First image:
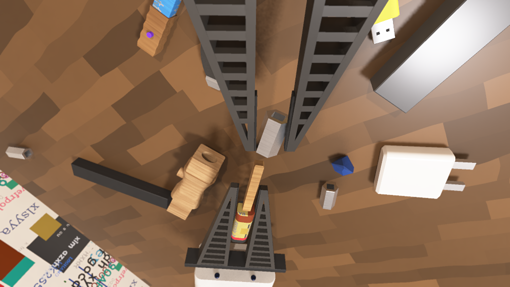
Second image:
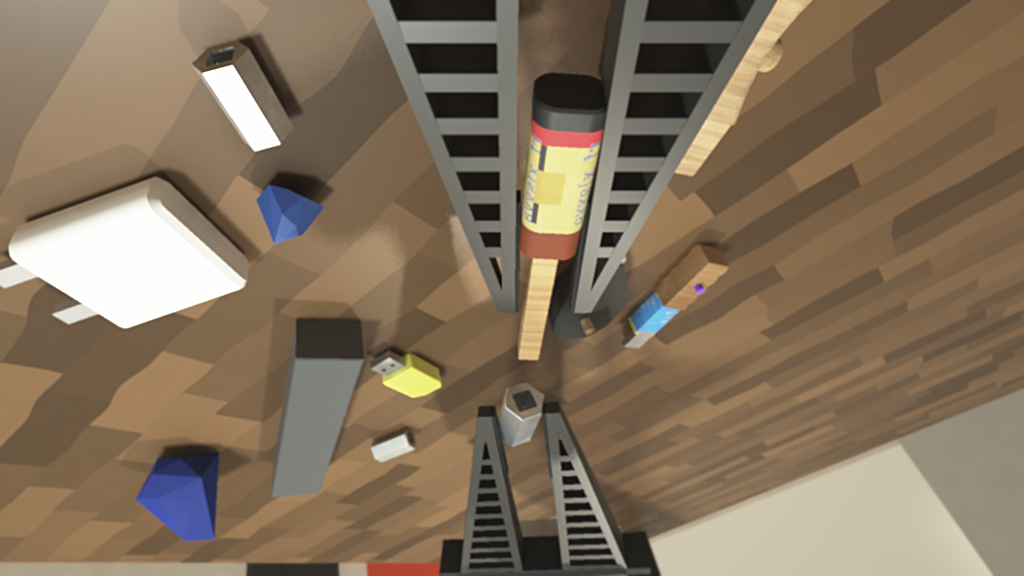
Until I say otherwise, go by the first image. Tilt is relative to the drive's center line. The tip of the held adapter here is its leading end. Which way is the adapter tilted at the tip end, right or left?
Left
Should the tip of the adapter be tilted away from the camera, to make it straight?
Yes
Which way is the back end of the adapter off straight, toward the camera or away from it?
Away from the camera, by 4°.
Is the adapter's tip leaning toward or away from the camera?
It's leaning toward the camera.
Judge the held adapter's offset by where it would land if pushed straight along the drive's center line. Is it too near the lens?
Yes
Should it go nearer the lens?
No
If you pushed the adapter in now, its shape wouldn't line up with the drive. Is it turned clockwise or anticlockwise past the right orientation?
It's turned clockwise past it.
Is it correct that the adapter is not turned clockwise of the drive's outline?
No
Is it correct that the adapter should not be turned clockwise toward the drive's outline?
Yes
